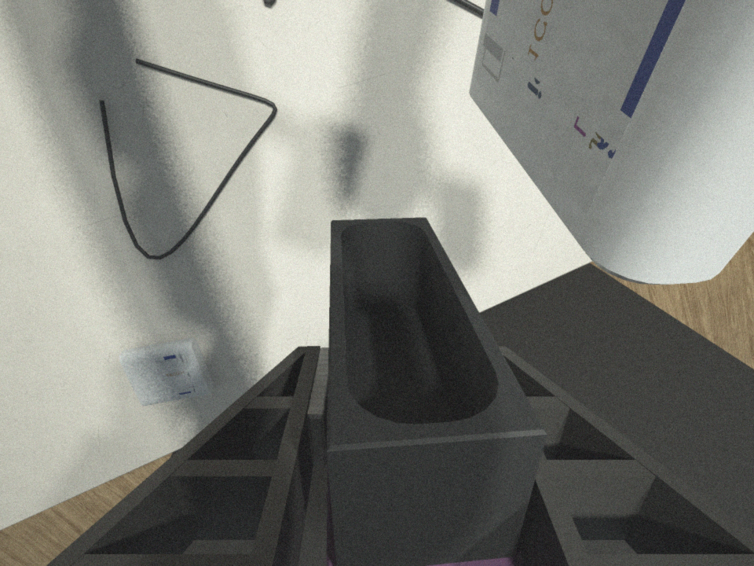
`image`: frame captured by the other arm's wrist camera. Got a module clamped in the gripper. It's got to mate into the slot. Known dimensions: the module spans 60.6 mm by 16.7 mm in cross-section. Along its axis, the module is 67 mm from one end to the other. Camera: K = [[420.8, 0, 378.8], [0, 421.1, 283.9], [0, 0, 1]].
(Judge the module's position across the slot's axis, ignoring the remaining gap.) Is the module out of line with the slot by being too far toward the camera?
No
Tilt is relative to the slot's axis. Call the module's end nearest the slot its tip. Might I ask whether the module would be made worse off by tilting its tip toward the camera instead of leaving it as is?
No
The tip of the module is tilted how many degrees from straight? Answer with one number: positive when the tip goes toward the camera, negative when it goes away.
-14.4°
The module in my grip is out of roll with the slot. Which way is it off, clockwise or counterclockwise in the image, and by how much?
Counterclockwise, by 2.2°.
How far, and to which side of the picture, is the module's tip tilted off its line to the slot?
5.9° to the left
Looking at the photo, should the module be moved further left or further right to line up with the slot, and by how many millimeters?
Further left, 24.0 mm
